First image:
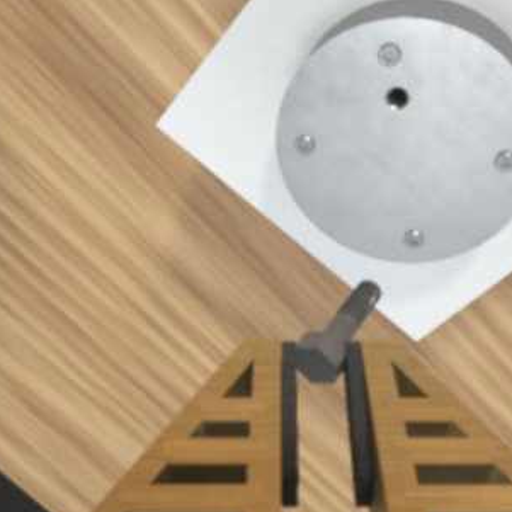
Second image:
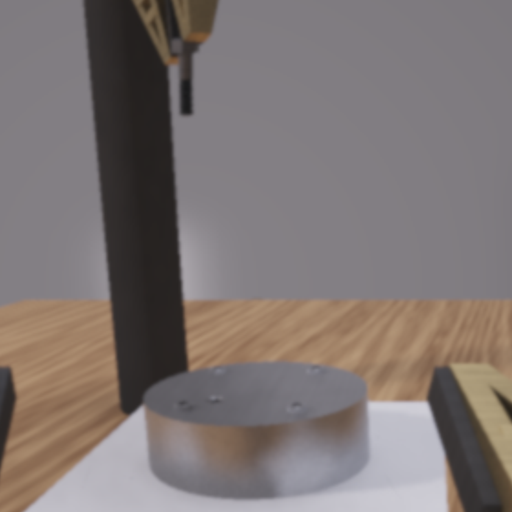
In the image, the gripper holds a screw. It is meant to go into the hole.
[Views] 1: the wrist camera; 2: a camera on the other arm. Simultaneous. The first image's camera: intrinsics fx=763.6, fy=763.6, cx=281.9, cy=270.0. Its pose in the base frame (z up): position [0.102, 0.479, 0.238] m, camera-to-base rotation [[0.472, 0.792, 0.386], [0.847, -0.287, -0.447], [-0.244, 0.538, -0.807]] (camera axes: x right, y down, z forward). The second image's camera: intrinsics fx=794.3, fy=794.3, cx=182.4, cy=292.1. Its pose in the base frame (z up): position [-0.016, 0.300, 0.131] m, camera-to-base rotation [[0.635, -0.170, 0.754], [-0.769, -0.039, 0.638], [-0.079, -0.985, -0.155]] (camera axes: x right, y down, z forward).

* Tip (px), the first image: (369, 290)
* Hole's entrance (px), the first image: (397, 98)
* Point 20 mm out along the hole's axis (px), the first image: (385, 132)
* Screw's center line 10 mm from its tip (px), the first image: (343, 326)
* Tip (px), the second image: (186, 114)
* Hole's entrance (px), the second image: (214, 399)
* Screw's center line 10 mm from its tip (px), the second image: (185, 76)
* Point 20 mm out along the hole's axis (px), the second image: (209, 329)
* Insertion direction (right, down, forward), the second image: [0.08, 0.98, 0.16]
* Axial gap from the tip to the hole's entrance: 7.81 cm
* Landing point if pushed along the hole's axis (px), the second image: (207, 394)
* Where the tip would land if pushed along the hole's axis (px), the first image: (420, 101)
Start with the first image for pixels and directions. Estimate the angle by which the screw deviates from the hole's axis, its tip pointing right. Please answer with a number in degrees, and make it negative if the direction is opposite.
13.0
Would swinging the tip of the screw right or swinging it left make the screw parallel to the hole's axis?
Left
